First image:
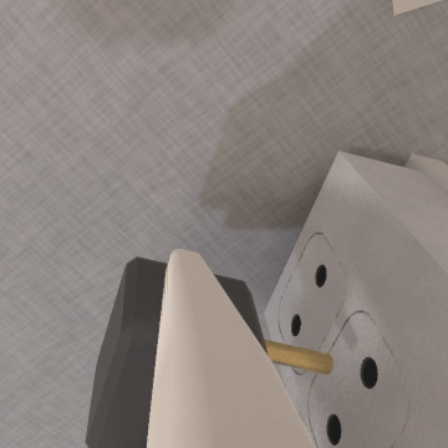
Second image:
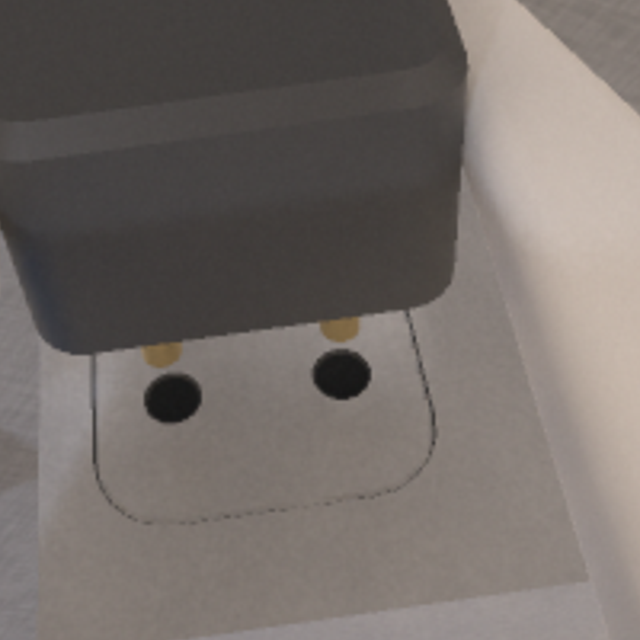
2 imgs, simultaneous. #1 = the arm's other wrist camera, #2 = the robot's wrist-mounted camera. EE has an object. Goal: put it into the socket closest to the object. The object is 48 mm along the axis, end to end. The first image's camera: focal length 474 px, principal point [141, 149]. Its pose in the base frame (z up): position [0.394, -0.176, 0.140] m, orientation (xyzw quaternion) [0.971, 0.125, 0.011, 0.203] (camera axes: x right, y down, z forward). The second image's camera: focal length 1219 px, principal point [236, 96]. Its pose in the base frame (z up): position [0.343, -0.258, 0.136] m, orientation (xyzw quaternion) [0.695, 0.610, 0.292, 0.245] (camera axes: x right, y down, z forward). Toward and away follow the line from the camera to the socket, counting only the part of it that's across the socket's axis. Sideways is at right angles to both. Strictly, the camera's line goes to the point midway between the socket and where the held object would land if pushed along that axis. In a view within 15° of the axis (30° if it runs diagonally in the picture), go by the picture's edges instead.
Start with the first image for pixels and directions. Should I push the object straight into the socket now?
Yes. It's lined up and straight, so push it straight in.
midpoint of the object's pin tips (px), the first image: [312, 394]
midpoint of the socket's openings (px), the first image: [350, 402]
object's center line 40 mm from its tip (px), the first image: [141, 357]
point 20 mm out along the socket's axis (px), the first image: [267, 384]
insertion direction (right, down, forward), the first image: [0.97, 0.24, 0.07]
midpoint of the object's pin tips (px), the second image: [251, 340]
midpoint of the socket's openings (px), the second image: [257, 385]
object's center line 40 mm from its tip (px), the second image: [214, 69]
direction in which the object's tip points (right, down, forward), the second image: [0.09, 0.70, 0.71]
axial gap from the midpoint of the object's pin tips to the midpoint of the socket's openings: 9.2 mm
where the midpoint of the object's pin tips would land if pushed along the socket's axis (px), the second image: [257, 386]
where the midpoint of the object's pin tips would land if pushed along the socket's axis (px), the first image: [350, 402]

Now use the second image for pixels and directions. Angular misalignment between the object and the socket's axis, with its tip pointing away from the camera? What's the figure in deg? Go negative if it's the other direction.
0
